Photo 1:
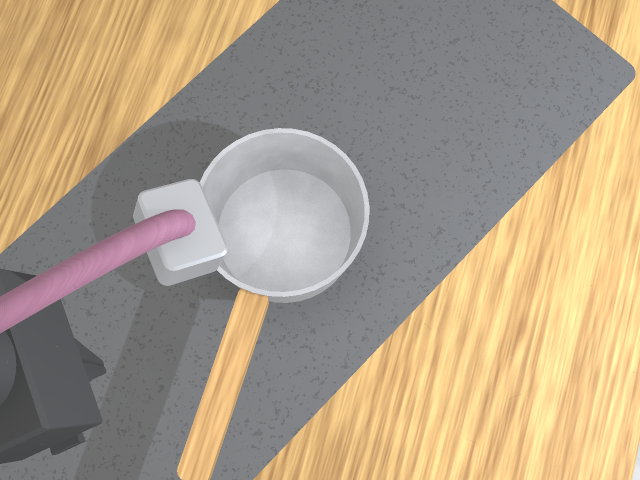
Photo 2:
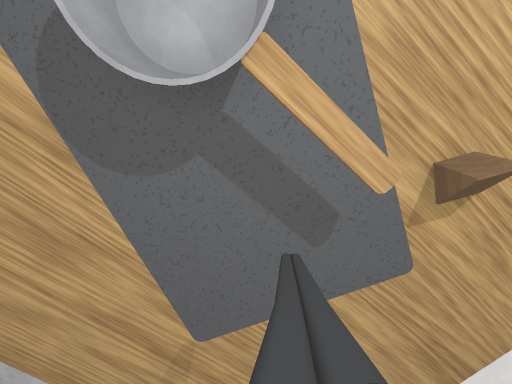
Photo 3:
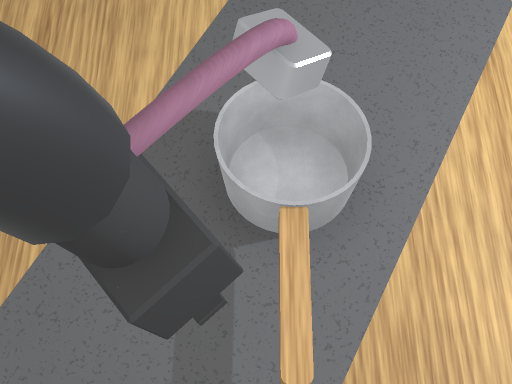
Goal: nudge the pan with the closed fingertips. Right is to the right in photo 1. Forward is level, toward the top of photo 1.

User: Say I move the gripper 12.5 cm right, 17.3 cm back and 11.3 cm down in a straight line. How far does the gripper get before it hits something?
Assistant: About 17.3 cm
